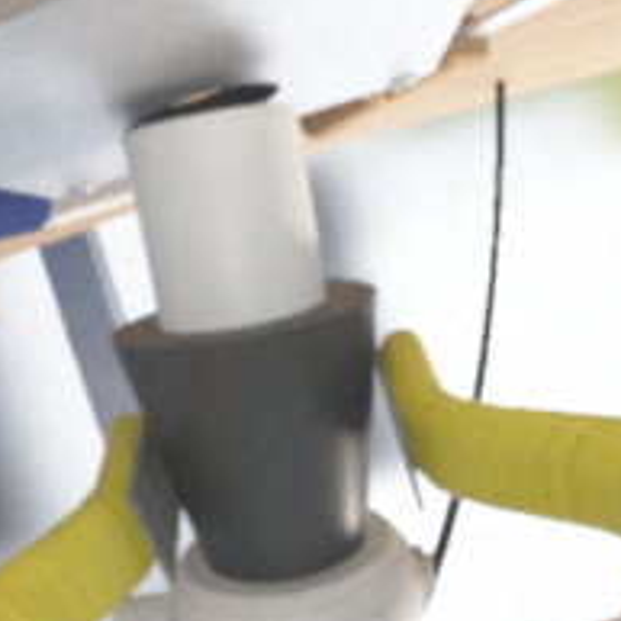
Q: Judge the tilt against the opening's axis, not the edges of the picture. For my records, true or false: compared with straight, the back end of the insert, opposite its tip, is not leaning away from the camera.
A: False

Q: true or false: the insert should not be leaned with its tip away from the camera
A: false

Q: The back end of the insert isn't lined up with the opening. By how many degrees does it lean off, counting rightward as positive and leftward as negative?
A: -8°

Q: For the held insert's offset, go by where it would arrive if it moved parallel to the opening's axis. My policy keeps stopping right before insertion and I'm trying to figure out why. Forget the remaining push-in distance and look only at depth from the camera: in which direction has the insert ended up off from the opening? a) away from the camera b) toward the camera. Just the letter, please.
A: b
